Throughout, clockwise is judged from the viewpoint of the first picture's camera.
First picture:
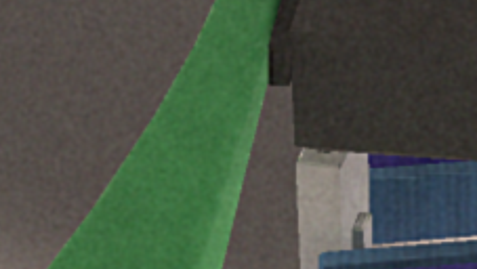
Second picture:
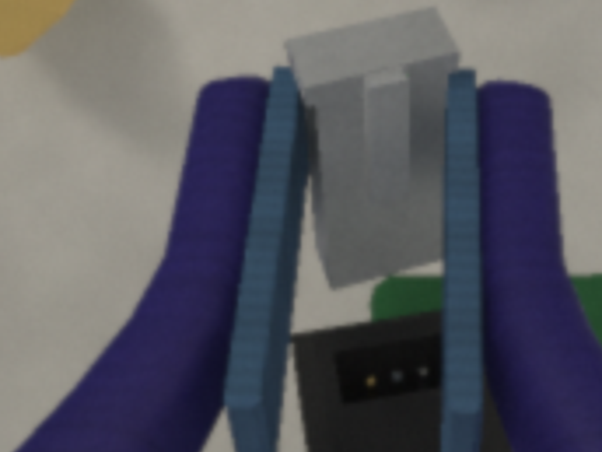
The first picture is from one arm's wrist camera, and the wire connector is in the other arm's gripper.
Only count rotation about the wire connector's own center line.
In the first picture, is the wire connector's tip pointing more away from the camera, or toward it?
Toward
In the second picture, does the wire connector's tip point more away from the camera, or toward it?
Away
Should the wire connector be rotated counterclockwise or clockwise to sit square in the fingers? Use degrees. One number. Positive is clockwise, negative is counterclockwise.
-20
